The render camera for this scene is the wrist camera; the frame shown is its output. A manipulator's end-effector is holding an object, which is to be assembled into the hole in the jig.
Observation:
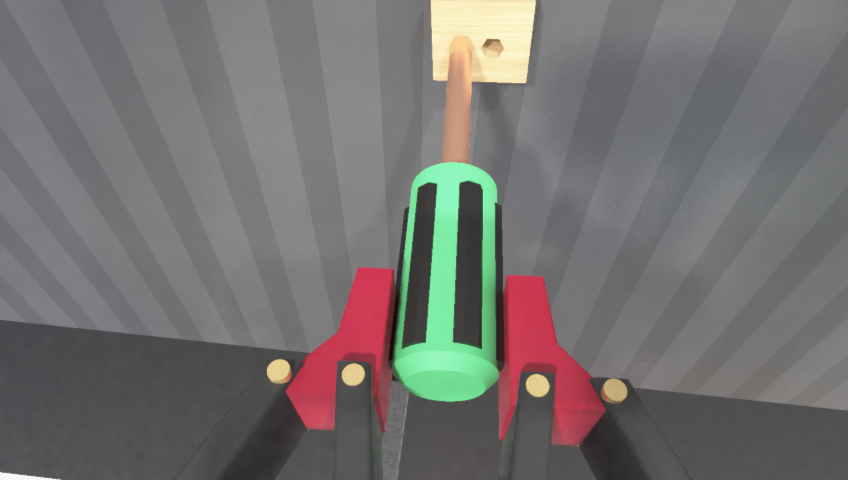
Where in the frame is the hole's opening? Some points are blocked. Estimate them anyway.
(492, 48)

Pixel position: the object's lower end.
(461, 43)

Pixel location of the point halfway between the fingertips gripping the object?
(448, 297)

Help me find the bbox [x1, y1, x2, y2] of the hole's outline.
[481, 38, 504, 57]

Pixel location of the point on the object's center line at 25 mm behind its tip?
(459, 88)

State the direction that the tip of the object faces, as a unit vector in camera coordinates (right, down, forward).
[0.06, -0.81, 0.59]

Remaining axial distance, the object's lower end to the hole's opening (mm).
1.8 mm

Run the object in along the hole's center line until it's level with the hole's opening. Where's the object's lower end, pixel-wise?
(461, 40)

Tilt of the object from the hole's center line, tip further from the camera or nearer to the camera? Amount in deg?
4° nearer

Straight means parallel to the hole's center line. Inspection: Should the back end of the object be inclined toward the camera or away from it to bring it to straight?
The back end should be inclined 4° toward the camera.

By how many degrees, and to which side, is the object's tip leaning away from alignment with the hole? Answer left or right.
2 degrees, left

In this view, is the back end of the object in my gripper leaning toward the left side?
No

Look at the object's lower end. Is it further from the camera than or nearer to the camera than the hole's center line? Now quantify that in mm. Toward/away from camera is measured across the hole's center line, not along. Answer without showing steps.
2.1 mm nearer

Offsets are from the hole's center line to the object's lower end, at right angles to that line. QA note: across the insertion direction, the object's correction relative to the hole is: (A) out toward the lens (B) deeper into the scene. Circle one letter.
B

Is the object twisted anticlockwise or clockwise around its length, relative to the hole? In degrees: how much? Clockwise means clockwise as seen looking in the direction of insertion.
2° clockwise

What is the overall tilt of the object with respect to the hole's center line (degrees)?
4
